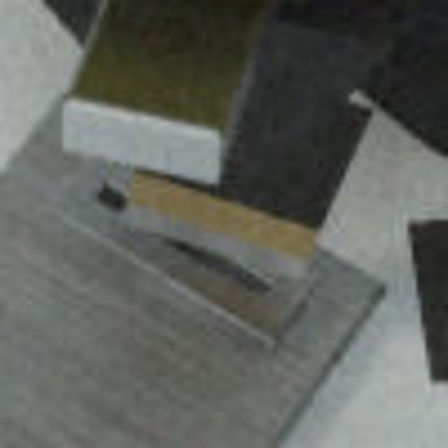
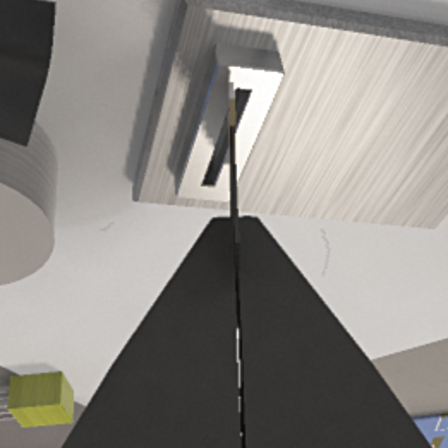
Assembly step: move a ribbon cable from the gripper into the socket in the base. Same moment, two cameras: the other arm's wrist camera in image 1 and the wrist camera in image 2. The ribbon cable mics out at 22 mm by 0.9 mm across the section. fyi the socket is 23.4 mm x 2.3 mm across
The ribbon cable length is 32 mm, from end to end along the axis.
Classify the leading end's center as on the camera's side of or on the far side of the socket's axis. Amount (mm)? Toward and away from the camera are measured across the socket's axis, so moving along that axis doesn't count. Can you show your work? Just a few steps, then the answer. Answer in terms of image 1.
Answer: Image 1: leading end at (211, 248), socket at (184, 240)
Image 2: leading end at (231, 134), socket at (224, 141)
Let g be the gap along the axis, d the offset away from image 1's camera, and s the offset to the right in image 1
s ≈ 3.3 mm
In image 1 it looks -0.1 mm out along the axis: 0.5 g + 0.87 d - 0.01 s = -0.1
In image 2 it looks -1.0 mm out along the axis: 0.71 g - 0.03 d - 0.7 s = -1.0
Solving: g = 1.8 mm, d = -1.1 mm
Answer: 1.1 mm to the camera's side
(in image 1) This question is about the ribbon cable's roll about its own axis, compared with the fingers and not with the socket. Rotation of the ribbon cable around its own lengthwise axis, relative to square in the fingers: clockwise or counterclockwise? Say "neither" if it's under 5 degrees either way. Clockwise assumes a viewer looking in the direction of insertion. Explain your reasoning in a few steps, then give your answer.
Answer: Across its leading end, its midline runs from (123, 219) to (299, 276)
Square in the fingers, that would run from (123, 219) to (299, 276)
So it's rolled about 0°
Answer: neither
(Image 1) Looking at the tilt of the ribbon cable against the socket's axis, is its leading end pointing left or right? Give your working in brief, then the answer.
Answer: Leading end at (211, 248)
10 mm back along its center line: (228, 199)
If it were straight, that would be at (223, 204)
The difference has a component of 3.5 px right
At about 8.87 px/mm, that's 3.5 / 8.87 = 0.4 mm
Its rear end leans asin(0.4 / 10) = 2° that way, so its leading end points left
Answer: Left
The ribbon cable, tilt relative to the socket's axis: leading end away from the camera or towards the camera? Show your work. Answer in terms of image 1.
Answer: If it were straight, the ribbon cable would be seen about 30° from end-on
It's seen about 35° from end-on
Its rear end leans 35 - 30 = 5° away from the camera, so its leading end points towards the camera
Answer: Towards
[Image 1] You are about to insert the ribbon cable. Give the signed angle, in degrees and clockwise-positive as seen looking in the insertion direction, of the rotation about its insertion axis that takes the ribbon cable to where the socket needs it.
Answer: +16°
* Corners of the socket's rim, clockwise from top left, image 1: (107, 183), (272, 284), (262, 298), (97, 197)
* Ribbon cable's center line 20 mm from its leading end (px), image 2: (234, 226)
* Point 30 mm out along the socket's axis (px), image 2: (245, 286)
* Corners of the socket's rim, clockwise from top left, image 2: (237, 88), (251, 90), (214, 186), (202, 185)
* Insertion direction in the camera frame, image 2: [-0.06, -0.81, 0.58]
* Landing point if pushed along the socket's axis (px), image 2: (230, 127)
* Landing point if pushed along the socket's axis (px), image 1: (208, 255)
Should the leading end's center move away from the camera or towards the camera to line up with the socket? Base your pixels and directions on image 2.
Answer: Away
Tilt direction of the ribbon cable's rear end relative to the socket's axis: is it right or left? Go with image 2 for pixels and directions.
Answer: Left
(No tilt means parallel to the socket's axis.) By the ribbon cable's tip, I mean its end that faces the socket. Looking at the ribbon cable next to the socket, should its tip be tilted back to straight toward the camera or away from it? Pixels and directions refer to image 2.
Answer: Its tip should be tilted back toward the camera.
